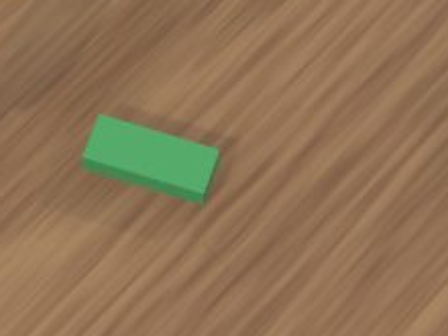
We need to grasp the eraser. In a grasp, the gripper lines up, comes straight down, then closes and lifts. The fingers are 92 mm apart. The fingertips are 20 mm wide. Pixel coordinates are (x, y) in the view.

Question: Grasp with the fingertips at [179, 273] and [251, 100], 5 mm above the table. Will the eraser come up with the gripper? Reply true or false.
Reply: true
